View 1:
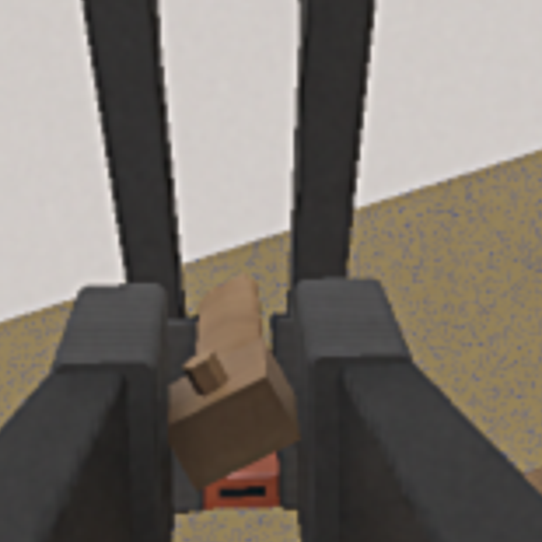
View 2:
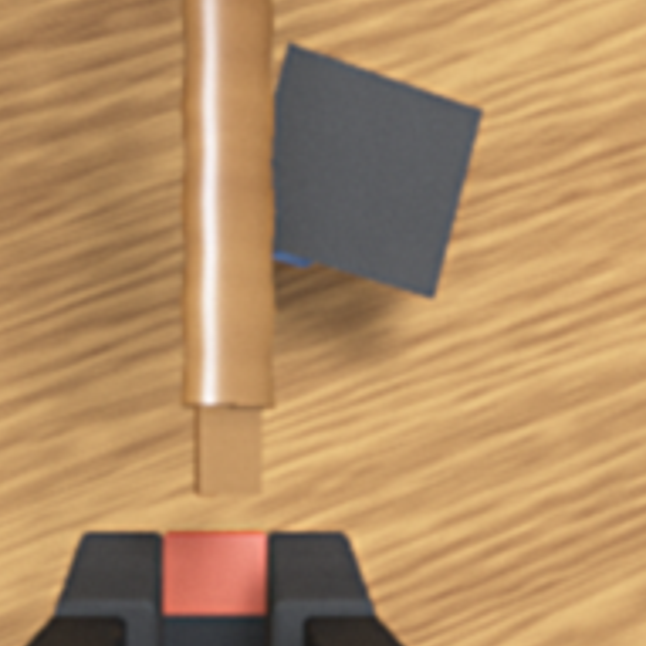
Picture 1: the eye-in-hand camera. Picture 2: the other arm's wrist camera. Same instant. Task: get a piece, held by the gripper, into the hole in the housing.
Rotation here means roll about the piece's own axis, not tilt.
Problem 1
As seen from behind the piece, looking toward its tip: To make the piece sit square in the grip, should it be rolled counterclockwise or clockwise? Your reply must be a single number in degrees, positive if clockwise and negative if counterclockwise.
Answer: +27

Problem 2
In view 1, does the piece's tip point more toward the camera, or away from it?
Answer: Away

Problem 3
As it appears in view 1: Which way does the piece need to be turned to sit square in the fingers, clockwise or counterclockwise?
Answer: Clockwise
